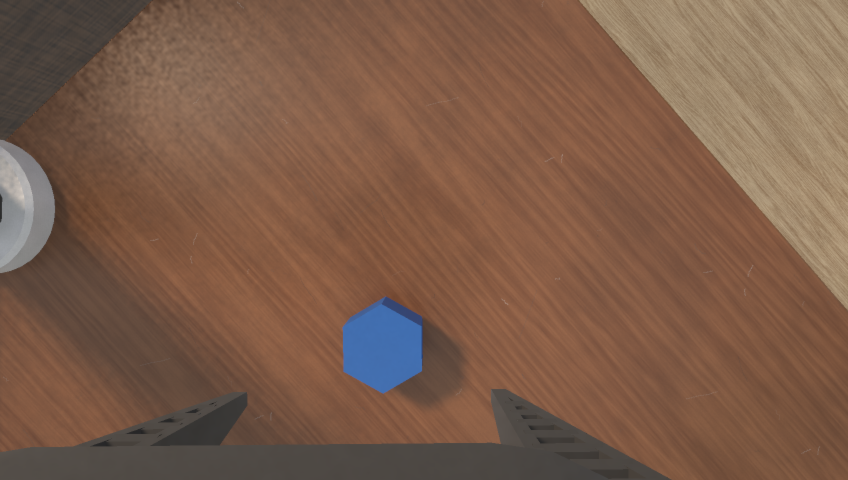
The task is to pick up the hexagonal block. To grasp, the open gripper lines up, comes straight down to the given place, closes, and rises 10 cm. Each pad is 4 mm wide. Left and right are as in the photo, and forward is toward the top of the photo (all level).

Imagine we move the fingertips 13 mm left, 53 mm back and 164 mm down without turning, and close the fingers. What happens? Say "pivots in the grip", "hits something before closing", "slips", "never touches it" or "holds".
slips

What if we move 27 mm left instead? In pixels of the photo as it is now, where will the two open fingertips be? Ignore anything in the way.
(158, 397) and (400, 395)

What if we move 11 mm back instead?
(248, 434) and (490, 432)
